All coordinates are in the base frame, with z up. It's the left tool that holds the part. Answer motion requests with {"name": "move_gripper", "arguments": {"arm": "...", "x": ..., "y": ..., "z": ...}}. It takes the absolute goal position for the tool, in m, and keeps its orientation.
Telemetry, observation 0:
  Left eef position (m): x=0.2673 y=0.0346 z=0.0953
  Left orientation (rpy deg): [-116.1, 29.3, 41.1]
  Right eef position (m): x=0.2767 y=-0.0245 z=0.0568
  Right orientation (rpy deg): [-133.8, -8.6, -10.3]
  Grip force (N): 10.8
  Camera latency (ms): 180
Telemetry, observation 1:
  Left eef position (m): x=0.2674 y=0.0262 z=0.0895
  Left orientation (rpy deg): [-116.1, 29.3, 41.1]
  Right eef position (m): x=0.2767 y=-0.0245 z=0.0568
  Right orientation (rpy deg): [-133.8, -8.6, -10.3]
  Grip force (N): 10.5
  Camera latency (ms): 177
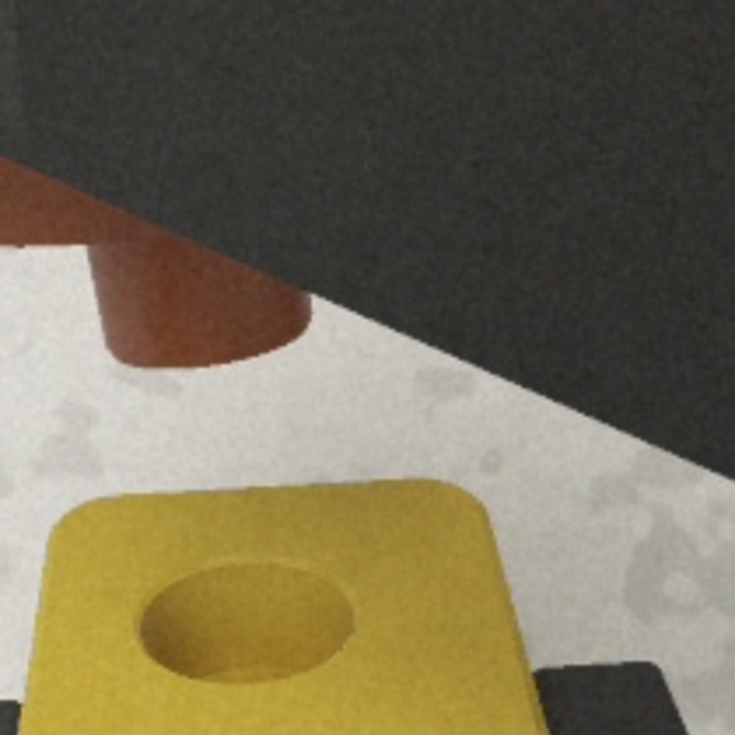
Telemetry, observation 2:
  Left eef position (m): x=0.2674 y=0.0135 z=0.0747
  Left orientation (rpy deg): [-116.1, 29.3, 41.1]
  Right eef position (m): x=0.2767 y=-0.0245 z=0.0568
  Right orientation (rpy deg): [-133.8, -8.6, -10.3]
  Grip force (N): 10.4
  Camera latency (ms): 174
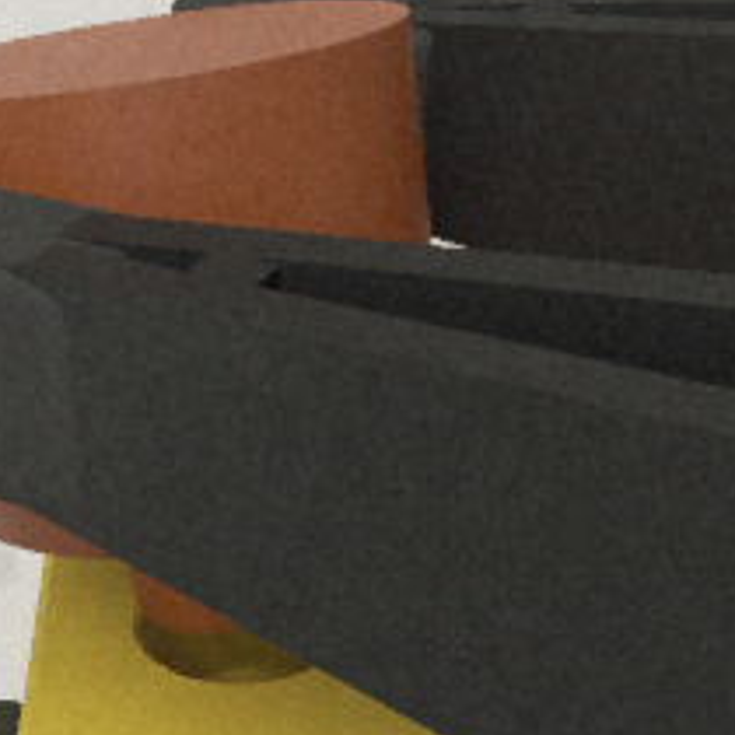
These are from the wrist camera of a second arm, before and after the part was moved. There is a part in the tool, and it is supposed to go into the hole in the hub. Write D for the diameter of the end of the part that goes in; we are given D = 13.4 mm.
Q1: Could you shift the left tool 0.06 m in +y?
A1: {"name": "move_gripper", "arguments": {"arm": "left", "x": 0.2674, "y": 0.0735, "z": 0.0747}}
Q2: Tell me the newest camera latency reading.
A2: 174 ms
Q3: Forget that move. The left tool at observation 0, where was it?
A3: x=0.2673 y=0.0346 z=0.0953
